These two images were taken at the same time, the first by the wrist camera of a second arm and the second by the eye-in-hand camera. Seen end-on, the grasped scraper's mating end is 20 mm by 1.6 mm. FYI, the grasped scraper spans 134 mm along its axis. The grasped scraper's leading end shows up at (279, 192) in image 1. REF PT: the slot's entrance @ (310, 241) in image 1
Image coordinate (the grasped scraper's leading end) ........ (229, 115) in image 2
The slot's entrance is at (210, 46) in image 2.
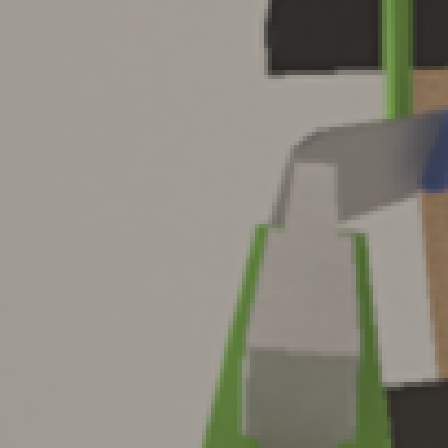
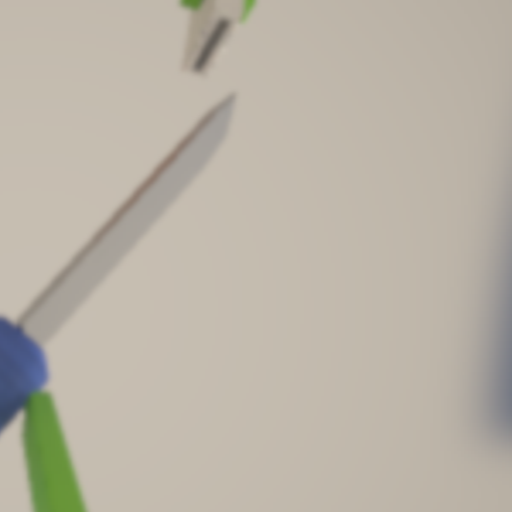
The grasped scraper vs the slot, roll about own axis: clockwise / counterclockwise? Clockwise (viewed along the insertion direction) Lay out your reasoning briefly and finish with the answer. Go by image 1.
Across its tip, its midline runs from (267, 233) to (292, 149)
Matched to the slot, that would run from (276, 236) to (283, 147)
So it's rolled about 13° counterclockwise
=> Counterclockwise
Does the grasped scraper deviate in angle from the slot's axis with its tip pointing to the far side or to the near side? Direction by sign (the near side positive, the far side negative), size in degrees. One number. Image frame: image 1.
2
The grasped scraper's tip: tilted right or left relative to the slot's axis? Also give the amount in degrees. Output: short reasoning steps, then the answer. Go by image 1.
Tip at (279, 192)
50 mm back along its center line: (404, 159)
If it were straight, that would be at (292, 131)
The difference has a component of 113.9 px right
At about 4.71 px/mm, that's 113.9 / 4.71 = 24.2 mm
Its tail end leans asin(24.2 / 50) = 29° that way, so its tip points left
=> Left, 29 degrees
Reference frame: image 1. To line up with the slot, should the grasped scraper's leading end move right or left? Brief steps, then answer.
Tip at (279, 192), slot at (310, 241)
Gap along the axis ≈ 17.4 mm
Pushed straight in, it lands at (273, 223)
Its miss has a component of 38.3 px left
Scale that way ≈ 6.73 px/mm
Offset = 38.3 / 6.73 = 5.7 mm
=> Right
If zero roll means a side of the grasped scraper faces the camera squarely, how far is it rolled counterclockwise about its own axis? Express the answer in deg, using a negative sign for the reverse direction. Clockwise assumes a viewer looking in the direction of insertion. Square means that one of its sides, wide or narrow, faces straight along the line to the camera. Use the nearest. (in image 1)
36
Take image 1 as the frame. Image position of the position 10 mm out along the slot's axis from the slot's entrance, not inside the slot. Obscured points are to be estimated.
(311, 222)
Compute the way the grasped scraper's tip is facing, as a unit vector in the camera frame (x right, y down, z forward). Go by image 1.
[-0.41, 0.07, -0.91]
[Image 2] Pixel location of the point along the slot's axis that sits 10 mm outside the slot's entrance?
(204, 83)
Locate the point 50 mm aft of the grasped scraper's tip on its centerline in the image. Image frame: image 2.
(69, 291)
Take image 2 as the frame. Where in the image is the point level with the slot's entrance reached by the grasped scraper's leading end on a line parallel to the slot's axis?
(238, 47)
